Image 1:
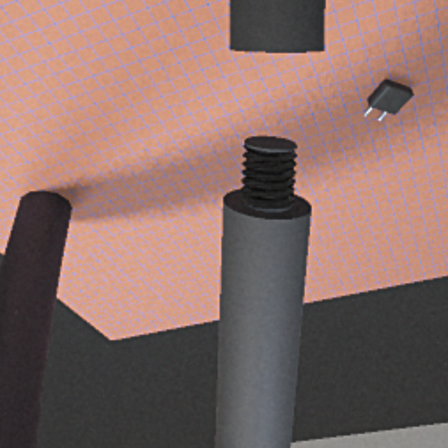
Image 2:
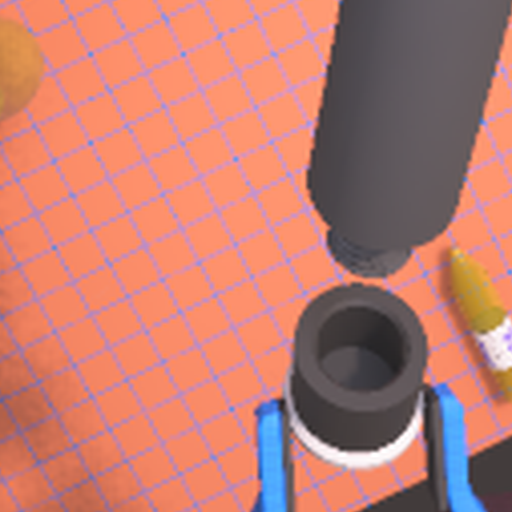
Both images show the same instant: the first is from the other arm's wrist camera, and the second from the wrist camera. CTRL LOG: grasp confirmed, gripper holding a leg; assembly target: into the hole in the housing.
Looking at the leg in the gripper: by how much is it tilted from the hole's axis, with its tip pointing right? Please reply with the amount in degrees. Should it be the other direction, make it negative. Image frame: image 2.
-3
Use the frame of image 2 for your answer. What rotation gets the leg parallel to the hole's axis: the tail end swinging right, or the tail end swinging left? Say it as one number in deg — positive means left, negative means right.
3
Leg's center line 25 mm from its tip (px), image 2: (388, 158)
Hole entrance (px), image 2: (360, 344)
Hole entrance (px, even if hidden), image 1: (276, 49)
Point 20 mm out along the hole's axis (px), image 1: (275, 121)
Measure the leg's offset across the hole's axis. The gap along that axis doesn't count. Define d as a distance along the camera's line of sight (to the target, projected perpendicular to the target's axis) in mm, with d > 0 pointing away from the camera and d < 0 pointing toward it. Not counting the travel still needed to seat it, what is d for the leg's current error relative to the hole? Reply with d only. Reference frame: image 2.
5.7
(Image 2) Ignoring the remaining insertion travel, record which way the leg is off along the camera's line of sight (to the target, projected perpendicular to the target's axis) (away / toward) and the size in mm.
Away, 5.7 mm
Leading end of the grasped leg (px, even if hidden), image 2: (369, 241)
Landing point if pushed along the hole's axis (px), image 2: (358, 316)
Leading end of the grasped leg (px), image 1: (270, 141)
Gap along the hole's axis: 27.0 mm
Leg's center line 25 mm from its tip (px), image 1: (265, 226)
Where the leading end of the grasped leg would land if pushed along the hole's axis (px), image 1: (271, 48)
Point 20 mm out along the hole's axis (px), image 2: (369, 290)
